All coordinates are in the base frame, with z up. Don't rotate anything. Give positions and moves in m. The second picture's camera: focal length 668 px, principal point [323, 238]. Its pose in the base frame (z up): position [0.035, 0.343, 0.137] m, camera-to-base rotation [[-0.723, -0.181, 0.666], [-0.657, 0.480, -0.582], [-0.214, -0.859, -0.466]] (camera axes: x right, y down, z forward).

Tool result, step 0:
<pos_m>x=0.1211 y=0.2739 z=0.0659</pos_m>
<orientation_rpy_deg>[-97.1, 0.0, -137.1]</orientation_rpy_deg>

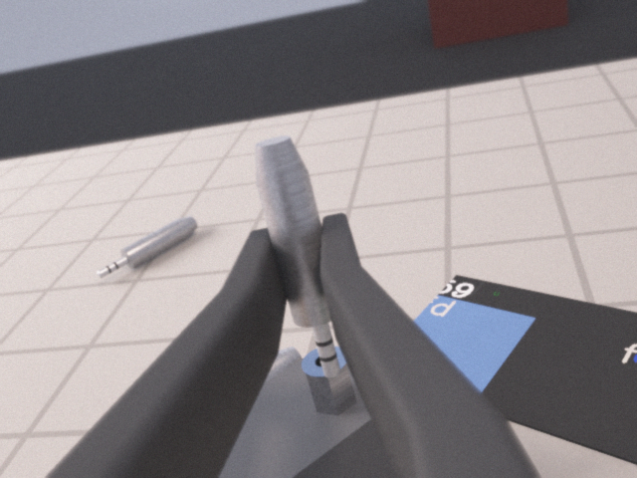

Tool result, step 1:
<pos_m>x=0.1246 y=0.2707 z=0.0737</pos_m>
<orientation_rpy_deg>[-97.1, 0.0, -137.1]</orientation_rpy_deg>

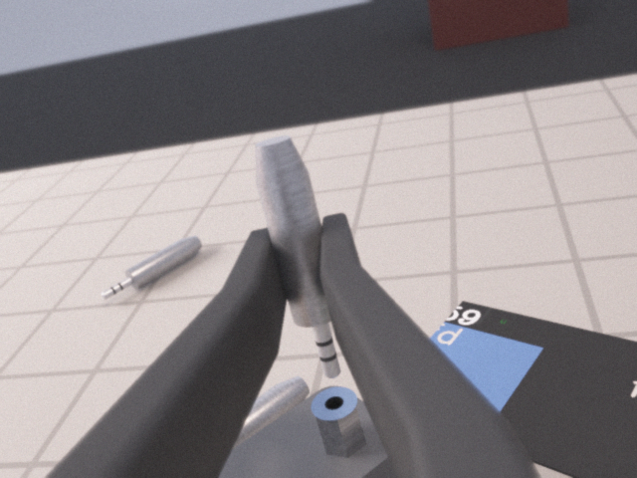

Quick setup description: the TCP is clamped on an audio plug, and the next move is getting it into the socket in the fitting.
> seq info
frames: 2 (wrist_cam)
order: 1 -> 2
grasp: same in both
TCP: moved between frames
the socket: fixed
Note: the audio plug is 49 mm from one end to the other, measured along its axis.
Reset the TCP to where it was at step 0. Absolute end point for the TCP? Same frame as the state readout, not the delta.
x=0.1211 y=0.2739 z=0.0659

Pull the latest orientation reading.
[-97.1, 0.0, -137.1]
